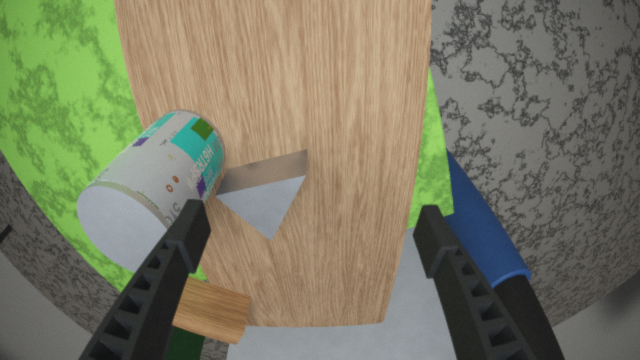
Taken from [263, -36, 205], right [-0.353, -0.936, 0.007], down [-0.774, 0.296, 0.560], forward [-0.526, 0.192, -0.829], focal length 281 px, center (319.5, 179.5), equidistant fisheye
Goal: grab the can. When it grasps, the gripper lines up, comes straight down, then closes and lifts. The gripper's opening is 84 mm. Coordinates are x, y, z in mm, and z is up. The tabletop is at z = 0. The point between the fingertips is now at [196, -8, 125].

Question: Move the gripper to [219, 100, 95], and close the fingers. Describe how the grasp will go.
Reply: It's held firmly, and lifts cleanly.

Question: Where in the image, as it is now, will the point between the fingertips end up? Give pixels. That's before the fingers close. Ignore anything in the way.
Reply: [130, 202]

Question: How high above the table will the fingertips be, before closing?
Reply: 95 mm
